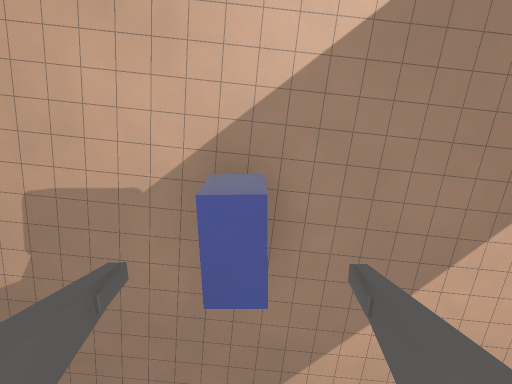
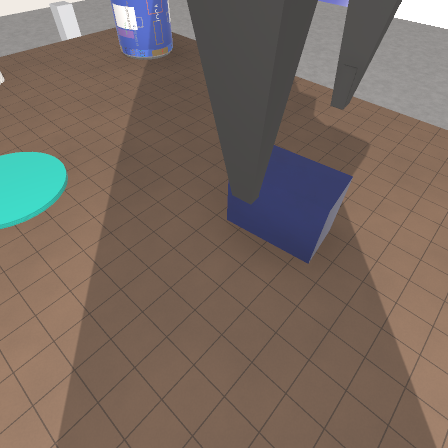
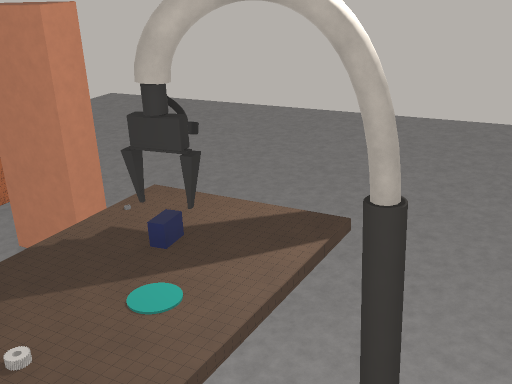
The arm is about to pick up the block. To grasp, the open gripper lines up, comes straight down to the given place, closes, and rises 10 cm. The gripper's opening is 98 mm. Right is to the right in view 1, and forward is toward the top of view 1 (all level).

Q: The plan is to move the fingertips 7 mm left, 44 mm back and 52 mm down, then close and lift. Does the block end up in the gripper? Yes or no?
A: No

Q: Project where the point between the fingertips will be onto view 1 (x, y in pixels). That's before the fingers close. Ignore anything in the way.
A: [233, 289]

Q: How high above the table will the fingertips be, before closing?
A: 20 mm

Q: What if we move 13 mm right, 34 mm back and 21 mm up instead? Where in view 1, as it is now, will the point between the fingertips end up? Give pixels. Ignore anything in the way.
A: [266, 374]

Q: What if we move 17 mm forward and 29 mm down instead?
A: [241, 214]
